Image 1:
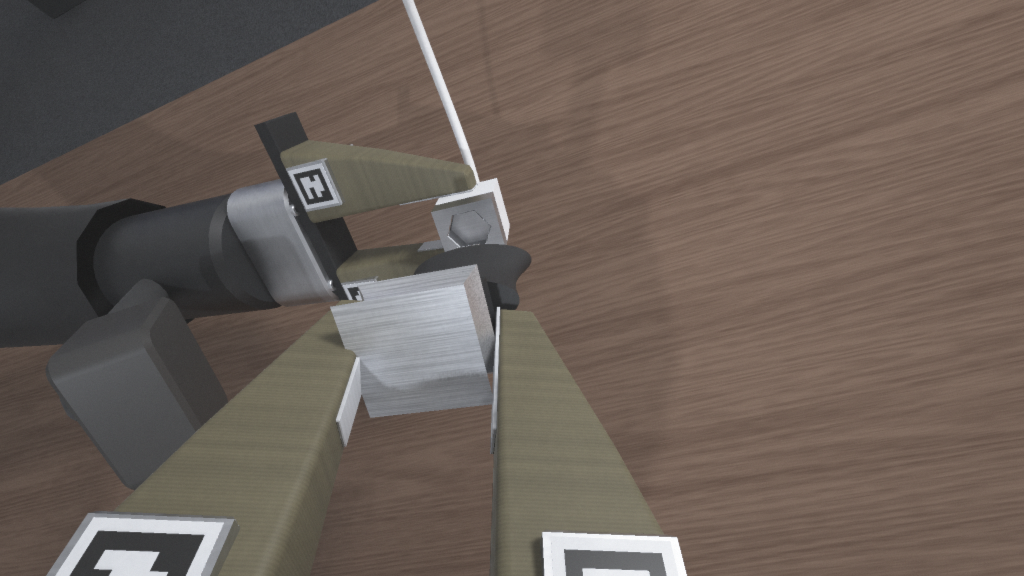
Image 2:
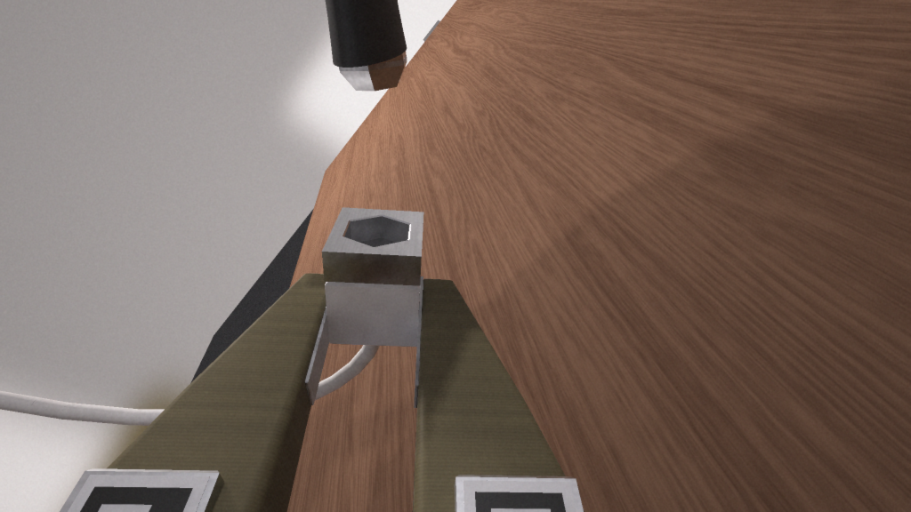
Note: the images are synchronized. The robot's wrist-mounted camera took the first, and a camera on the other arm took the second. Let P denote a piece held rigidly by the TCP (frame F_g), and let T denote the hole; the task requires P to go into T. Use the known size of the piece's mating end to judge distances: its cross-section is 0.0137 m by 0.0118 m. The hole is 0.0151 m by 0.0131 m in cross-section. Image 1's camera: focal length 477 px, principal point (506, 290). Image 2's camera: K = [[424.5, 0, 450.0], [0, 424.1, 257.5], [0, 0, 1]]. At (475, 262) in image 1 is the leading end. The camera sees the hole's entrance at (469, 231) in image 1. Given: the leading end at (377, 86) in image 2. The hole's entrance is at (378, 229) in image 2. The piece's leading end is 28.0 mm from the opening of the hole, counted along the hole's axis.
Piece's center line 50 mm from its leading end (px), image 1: (424, 339)
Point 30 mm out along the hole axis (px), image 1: (455, 270)
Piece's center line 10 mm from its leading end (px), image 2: (368, 28)
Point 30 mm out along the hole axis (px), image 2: (377, 79)
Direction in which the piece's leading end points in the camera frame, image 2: [0.08, 0.84, 0.53]
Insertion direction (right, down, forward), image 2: [-0.08, 0.86, 0.50]
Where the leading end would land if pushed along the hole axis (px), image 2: (378, 218)
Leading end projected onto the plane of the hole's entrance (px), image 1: (485, 226)
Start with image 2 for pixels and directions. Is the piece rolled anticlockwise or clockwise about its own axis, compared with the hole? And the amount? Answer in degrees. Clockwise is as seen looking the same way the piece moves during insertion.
Clockwise, 1.5°
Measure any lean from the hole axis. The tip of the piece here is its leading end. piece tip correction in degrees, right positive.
-9.4
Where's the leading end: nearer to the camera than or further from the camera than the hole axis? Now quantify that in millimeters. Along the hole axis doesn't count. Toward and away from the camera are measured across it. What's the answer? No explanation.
Further, 5.9 mm
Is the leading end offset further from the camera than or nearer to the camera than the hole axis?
Further
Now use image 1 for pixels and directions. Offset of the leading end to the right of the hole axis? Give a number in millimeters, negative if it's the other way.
4.7
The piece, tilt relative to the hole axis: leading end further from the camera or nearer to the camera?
Further
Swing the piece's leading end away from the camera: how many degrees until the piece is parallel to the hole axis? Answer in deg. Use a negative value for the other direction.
-6.8
